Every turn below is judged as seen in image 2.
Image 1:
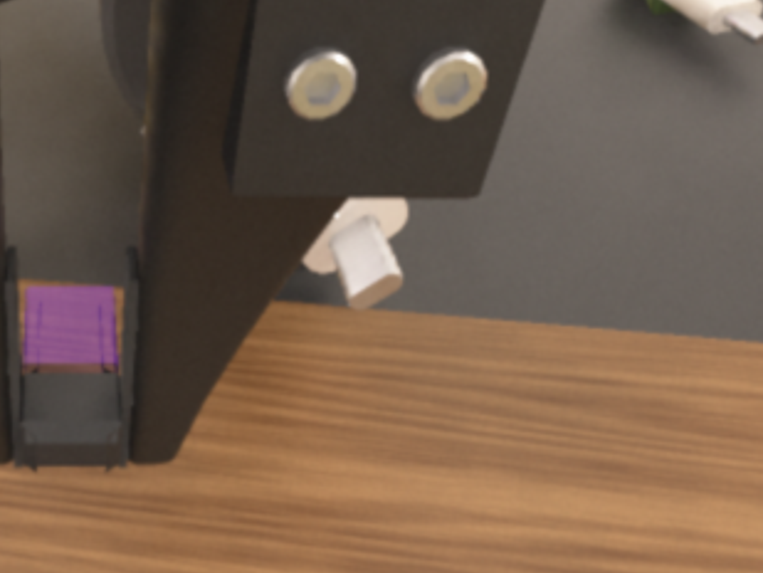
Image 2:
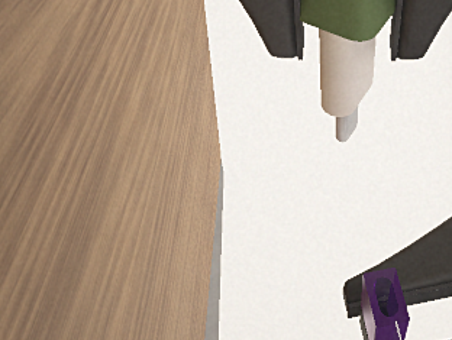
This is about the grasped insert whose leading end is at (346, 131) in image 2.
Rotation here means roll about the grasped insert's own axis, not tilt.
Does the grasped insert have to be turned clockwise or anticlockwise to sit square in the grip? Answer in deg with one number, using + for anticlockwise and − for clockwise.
28
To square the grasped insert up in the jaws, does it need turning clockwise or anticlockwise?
anticlockwise
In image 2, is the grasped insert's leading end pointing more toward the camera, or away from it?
away
